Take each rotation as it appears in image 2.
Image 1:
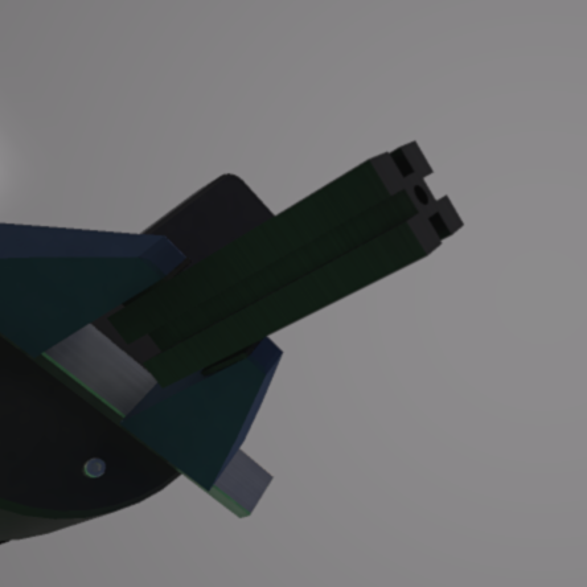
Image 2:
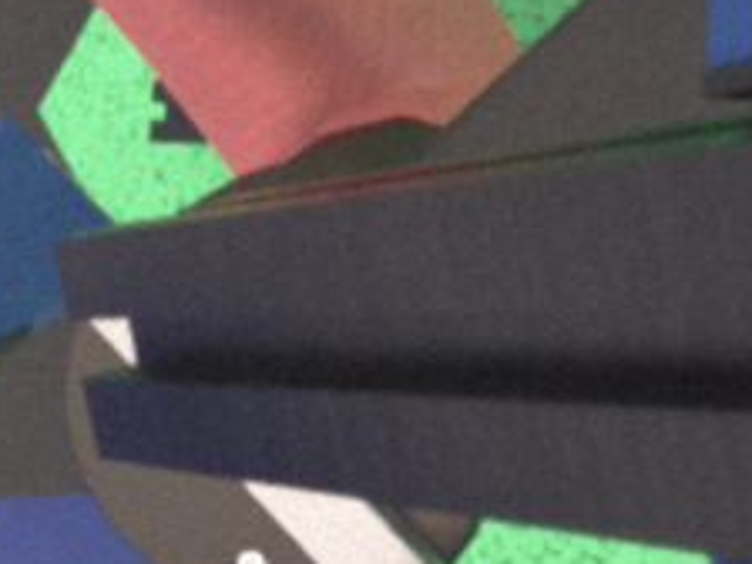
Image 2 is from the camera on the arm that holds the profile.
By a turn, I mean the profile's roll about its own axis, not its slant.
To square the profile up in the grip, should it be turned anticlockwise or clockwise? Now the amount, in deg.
13 degrees clockwise
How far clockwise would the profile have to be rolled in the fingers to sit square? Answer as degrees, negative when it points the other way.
13
